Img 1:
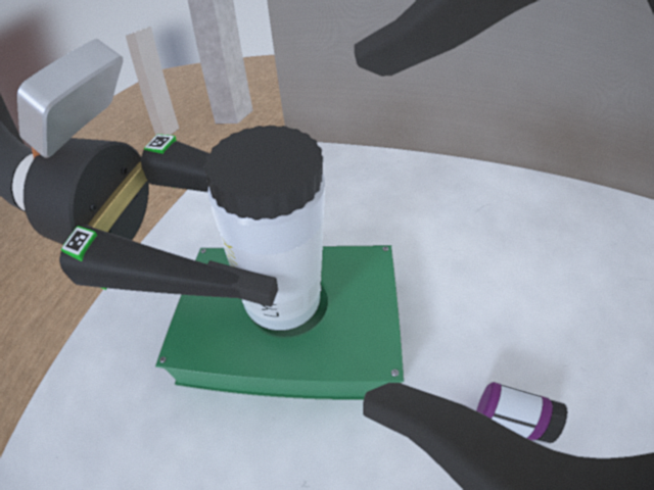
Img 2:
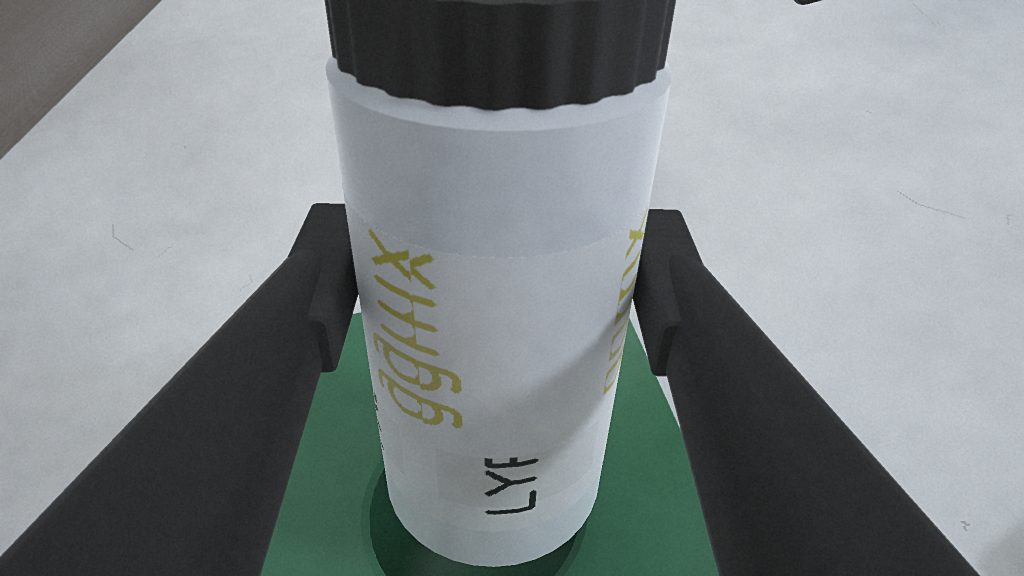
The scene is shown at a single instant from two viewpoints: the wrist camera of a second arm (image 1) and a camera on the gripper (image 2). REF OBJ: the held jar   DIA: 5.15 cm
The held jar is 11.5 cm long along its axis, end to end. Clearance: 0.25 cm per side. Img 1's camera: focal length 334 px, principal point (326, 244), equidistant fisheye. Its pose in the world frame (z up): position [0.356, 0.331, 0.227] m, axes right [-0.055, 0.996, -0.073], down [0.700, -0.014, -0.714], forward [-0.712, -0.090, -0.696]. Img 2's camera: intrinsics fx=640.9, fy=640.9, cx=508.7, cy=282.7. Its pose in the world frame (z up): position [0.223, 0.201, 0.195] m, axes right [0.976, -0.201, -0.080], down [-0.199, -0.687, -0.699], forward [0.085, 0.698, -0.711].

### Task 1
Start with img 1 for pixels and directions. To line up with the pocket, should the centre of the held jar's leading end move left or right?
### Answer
Right

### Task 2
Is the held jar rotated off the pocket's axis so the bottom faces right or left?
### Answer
Left

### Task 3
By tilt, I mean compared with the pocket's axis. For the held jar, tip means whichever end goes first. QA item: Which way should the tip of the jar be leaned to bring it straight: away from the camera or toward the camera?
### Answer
The tip should be leaned 9.5° toward the camera.

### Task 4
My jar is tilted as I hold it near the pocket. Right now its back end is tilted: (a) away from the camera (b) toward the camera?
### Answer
b

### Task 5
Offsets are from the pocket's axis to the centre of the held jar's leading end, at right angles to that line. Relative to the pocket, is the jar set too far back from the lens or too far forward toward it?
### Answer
Too far forward toward the lens, 5.5 mm.
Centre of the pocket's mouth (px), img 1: (288, 302)
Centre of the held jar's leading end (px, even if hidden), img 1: (281, 296)
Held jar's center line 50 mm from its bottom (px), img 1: (274, 251)
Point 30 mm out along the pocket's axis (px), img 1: (281, 275)
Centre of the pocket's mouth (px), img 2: (474, 500)
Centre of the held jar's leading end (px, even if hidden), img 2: (493, 471)
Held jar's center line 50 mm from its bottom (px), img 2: (495, 316)
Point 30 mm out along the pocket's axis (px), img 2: (458, 441)
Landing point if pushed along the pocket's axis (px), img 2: (499, 500)
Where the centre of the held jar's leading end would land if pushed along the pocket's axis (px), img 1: (285, 309)

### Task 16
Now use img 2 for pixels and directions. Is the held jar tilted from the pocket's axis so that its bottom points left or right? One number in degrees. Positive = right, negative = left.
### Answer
-7.7

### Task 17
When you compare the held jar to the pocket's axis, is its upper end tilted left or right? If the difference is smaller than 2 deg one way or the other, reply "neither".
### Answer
Right
